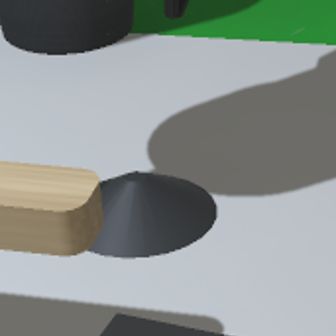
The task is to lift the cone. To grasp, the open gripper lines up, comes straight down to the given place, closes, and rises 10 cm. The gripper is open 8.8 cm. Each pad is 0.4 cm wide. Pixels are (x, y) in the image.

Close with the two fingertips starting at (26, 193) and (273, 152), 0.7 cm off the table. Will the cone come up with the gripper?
No.
